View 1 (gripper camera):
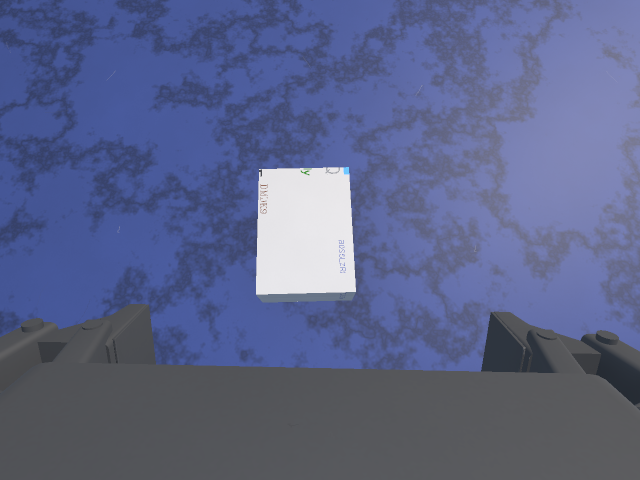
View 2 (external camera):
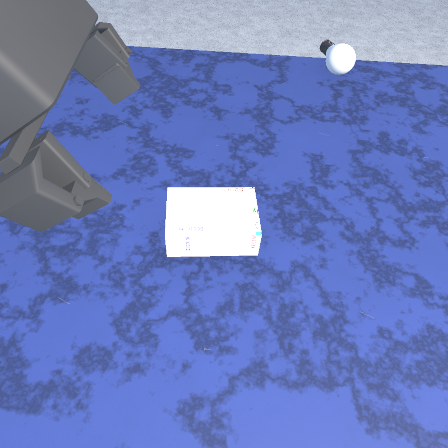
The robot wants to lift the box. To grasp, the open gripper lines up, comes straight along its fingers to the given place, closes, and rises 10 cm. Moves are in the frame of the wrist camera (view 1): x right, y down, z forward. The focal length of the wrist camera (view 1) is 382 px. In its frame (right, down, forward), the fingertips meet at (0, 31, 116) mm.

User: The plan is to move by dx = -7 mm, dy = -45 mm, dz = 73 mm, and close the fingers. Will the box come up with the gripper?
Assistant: No.

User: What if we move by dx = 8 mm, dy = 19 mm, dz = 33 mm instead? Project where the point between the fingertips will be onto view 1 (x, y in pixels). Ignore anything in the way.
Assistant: (338, 368)
